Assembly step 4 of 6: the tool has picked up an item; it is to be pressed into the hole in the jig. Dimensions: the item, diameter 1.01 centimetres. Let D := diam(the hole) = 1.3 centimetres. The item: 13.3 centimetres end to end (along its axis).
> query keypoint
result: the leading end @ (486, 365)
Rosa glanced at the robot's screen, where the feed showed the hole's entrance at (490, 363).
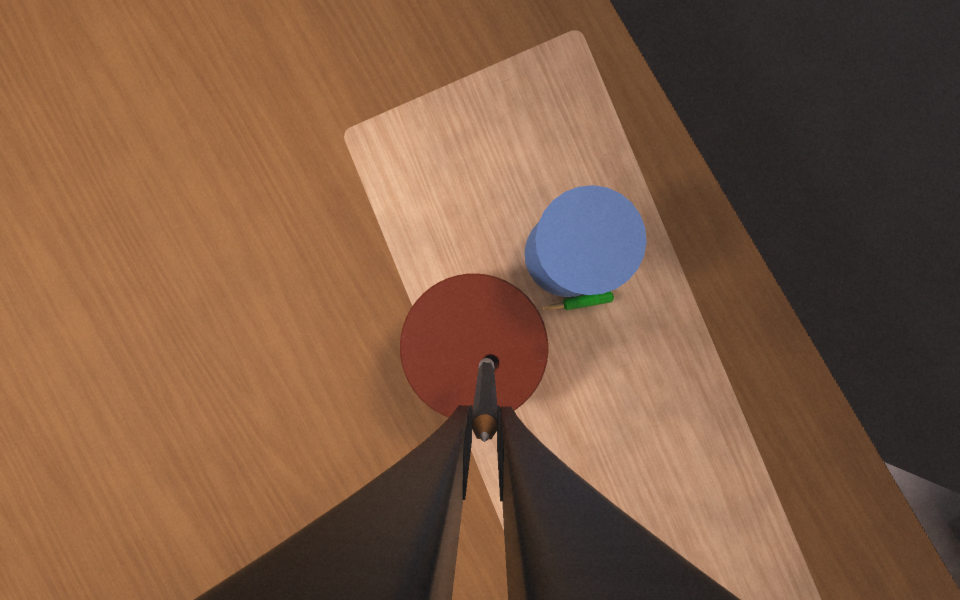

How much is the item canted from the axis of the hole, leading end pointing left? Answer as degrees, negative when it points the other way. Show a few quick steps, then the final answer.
Leading end at (486, 365)
50 mm back along its center line: (486, 382)
If it were straight, that would be at (484, 382)
The difference has a component of 1.7 px right
At about 1.86 px/mm, that's 1.7 / 1.86 = 0.9 mm
Its back end leans asin(0.9 / 50) = 1° that way, so its leading end points left
Answer: +1
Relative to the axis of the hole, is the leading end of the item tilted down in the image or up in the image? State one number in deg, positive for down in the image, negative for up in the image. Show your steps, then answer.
Leading end at (486, 365)
50 mm back along its center line: (486, 382)
If it were straight, that would be at (484, 382)
The difference has a component of 0.0 px down in the image
At about 1.87 px/mm, that's 0.0 / 1.87 = 0.0 mm
Its back end leans asin(0.0 / 50) = 0° that way
Answer: 0
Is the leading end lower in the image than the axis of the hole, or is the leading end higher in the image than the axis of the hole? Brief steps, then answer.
Leading end at (486, 365), hole at (490, 363)
Gap along the axis ≈ 38.9 mm
Pushed straight in, it lands at (487, 356)
Its miss has a component of 6.8 px up in the image
Scale that way ≈ 1.3 px/mm
Offset = 6.8 / 1.3 = 5.2 mm
Answer: Higher
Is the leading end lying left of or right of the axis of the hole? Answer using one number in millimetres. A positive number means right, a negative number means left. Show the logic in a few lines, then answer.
Leading end at (486, 365), hole at (490, 363)
Gap along the axis ≈ 38.9 mm
Pushed straight in, it lands at (487, 356)
Its miss has a component of 3.1 px left
Scale that way ≈ 1.3 px/mm
Offset = 3.1 / 1.3 = 2.4 mm
Answer: -2.4
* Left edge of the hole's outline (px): (482, 363)
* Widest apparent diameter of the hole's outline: 17 px
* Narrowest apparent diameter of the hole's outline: 17 px
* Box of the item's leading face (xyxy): [480, 359, 492, 371]
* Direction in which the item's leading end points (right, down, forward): [0.02, 0.00, 1.00]
